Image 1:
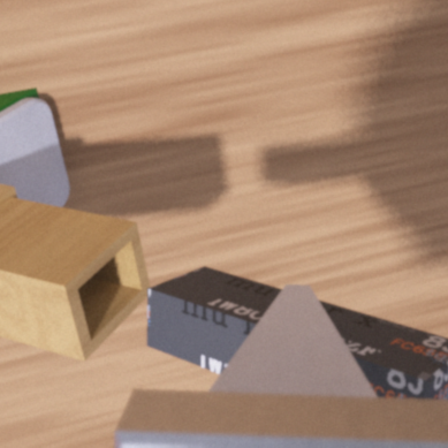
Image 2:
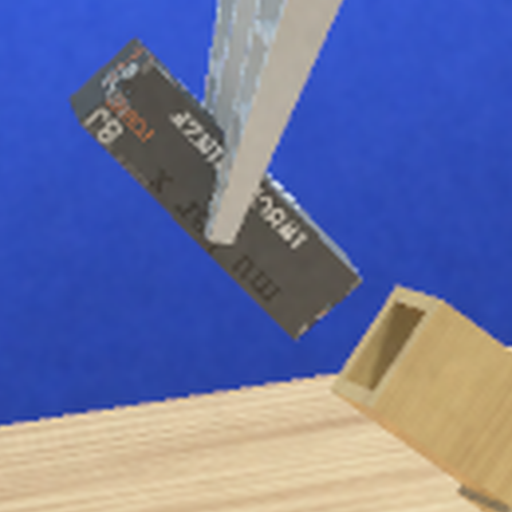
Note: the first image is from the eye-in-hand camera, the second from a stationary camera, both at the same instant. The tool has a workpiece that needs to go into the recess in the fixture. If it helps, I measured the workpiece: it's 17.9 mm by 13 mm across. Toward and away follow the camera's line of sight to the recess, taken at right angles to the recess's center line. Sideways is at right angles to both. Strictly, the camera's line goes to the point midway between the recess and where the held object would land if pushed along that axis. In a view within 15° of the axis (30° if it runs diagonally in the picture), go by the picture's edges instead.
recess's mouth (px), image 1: (111, 289)
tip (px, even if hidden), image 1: (174, 304)
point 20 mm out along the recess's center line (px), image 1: (184, 307)
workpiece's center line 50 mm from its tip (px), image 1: (369, 369)
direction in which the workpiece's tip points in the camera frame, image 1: [-0.84, -0.13, 0.53]
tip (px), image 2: (322, 299)
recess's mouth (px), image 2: (384, 345)
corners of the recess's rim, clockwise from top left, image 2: (395, 300), (426, 311), (373, 391), (343, 379)
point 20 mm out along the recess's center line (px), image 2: (312, 293)
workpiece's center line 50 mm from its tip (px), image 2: (161, 134)
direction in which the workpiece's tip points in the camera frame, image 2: [0.67, 0.59, 0.45]
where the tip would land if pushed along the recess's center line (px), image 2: (385, 345)
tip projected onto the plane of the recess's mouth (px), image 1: (111, 288)

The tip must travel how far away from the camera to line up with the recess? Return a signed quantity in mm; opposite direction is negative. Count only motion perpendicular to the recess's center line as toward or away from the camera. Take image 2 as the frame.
0.3

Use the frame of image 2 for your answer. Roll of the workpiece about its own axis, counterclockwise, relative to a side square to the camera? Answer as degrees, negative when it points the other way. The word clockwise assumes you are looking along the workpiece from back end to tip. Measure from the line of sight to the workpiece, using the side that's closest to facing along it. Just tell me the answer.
-7

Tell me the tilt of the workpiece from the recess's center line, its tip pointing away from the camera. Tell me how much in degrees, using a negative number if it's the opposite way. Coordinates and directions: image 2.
2

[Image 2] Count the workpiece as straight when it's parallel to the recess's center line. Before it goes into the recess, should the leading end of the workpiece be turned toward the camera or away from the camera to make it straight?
toward

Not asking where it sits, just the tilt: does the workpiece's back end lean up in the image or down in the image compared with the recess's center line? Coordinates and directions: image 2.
up

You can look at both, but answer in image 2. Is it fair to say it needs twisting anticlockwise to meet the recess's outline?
Yes

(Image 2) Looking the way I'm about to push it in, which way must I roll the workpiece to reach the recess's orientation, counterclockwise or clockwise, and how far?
Counterclockwise, 18°.
